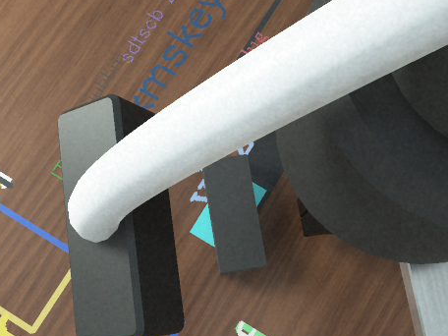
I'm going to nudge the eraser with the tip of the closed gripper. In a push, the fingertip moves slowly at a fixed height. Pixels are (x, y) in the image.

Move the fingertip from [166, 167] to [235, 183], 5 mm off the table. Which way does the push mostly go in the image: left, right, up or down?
right

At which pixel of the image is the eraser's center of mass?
[233, 214]

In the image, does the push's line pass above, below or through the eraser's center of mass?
Above it

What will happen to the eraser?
It slides, and turns clockwise by about 35° (seen from above).
